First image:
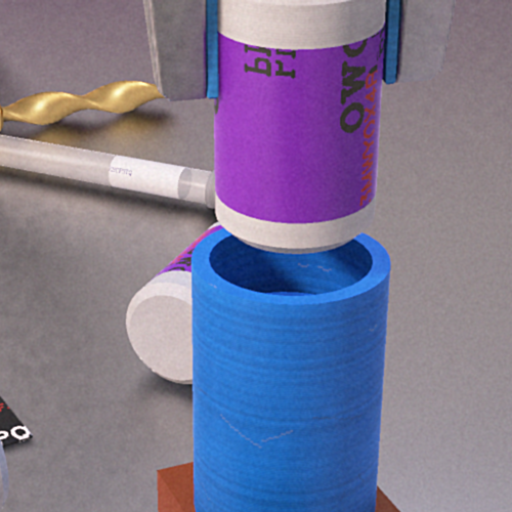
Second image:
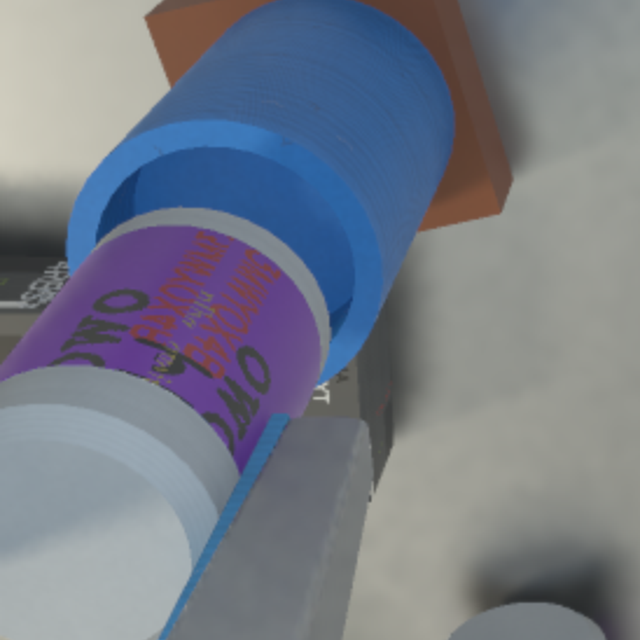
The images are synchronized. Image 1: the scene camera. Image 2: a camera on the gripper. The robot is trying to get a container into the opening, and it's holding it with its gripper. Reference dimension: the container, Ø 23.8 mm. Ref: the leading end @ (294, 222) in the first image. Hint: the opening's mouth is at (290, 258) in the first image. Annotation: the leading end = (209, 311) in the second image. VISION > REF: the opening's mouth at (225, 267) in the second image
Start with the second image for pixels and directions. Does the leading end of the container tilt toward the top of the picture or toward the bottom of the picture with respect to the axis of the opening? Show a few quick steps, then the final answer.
Leading end at (209, 311)
30 mm back along its center line: (103, 481)
If it were straight, that would be at (108, 465)
The difference has a component of 17.1 px toward the bottom of the picture
At about 10.95 px/mm, that's 17.1 / 10.95 = 1.6 mm
Its rear end leans asin(1.6 / 30) = 3° that way, so its leading end points toward the top of the picture
So: Up
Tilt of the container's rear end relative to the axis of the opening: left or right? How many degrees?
Left, 1°
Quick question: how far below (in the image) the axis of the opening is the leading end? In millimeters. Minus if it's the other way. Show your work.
Leading end at (209, 311), opening at (225, 267)
Gap along the axis ≈ 6.9 mm
Pushed straight in, it lands at (228, 283)
Its miss has a component of 16.2 px toward the bottom of the picture
Scale that way ≈ 9.37 px/mm
Offset = 16.2 / 9.37 = 1.7 mm
So: 1.7
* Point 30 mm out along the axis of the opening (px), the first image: (295, 72)
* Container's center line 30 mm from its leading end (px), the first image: (298, 32)
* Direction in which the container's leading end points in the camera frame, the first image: [0.04, 0.87, 0.50]
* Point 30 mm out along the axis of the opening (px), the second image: (130, 407)
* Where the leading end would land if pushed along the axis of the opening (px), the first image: (293, 263)
